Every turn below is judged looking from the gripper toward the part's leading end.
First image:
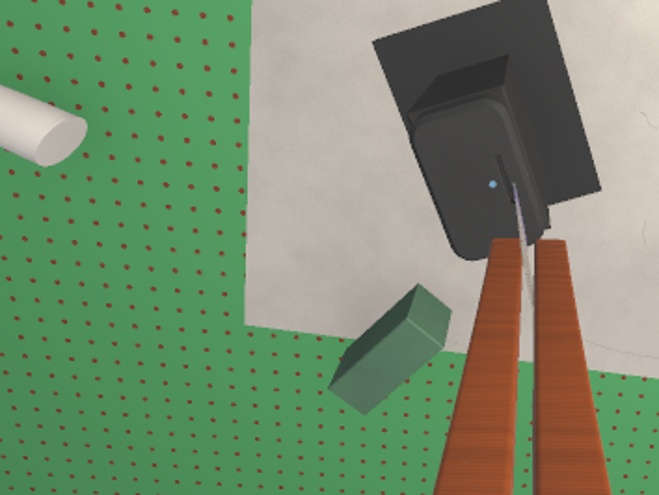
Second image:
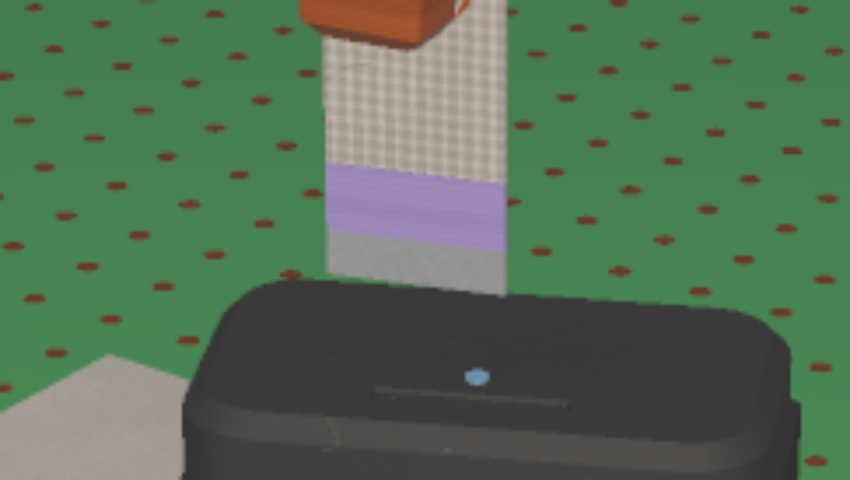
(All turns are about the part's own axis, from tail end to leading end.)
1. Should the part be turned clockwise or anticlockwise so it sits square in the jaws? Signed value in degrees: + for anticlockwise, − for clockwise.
-12
